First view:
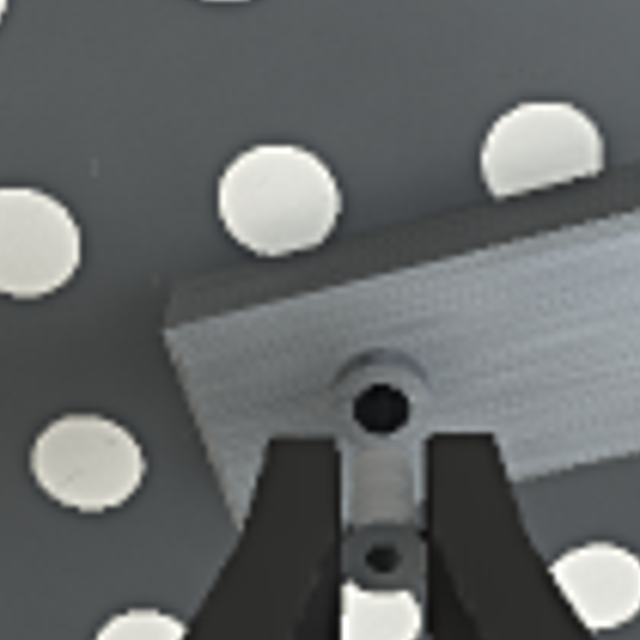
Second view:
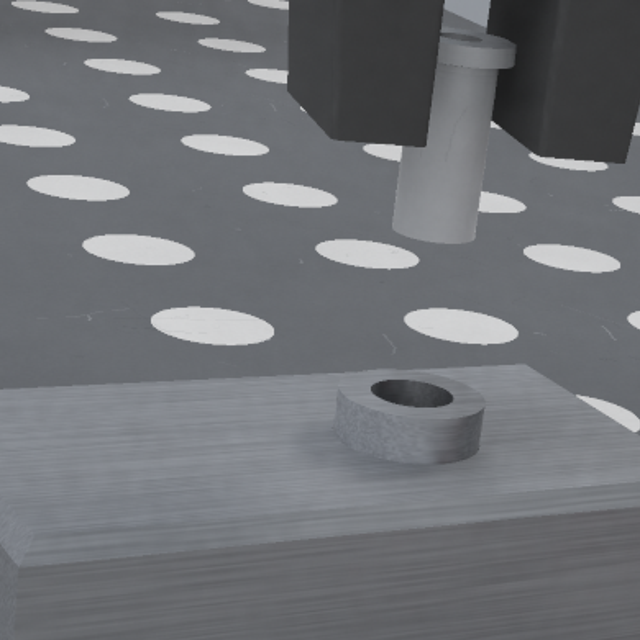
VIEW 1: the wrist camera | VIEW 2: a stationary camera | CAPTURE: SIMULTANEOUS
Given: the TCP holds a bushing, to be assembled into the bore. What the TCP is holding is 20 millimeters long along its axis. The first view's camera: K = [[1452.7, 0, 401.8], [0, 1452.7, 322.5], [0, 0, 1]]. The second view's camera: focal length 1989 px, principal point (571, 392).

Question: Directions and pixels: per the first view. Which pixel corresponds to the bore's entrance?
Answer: (381, 409)
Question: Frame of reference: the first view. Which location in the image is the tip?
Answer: (382, 473)
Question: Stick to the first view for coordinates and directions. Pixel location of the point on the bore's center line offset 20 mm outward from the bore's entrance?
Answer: (383, 482)
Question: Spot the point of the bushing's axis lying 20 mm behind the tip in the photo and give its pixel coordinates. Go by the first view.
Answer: (383, 557)
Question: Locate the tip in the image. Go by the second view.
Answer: (433, 232)
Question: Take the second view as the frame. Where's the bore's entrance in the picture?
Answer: (412, 393)
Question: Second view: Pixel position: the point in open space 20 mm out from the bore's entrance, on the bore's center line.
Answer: (436, 210)
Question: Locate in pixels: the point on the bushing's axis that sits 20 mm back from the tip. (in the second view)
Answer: (459, 39)
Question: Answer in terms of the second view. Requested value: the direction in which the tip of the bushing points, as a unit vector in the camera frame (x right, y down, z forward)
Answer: [-0.15, 0.94, 0.30]
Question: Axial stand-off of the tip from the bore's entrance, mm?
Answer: 18 mm
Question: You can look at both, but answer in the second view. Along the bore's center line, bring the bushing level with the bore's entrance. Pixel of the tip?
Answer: (412, 393)
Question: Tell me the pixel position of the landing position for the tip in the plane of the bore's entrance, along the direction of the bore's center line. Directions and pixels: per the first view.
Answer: (381, 409)
